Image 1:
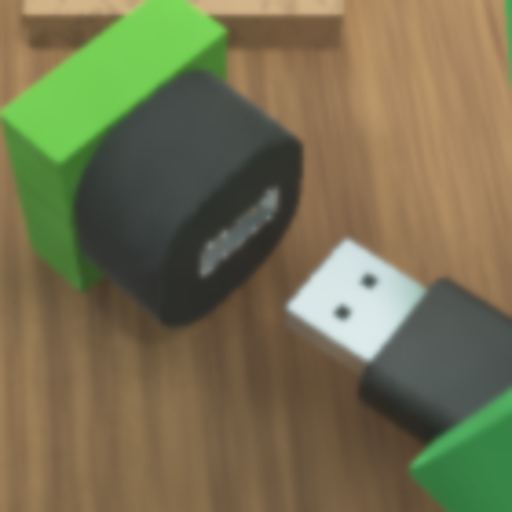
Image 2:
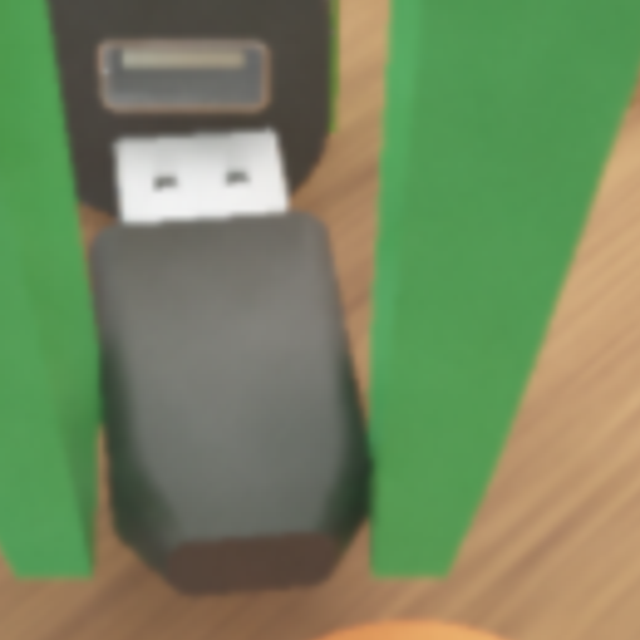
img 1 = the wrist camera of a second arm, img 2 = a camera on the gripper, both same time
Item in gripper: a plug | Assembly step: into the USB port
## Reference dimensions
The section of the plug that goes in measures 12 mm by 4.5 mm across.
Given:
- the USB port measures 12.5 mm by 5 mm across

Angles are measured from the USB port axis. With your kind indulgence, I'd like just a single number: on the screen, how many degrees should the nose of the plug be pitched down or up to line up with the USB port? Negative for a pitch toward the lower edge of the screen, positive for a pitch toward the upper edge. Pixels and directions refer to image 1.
+6°
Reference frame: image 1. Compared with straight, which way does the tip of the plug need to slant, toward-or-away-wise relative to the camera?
Away from the camera
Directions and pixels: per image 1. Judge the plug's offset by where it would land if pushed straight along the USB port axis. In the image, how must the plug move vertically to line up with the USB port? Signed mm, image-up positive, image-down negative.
-1.2 mm
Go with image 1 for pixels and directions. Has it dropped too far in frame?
No
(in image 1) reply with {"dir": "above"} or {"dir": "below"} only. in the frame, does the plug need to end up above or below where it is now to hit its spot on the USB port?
{"dir": "below"}
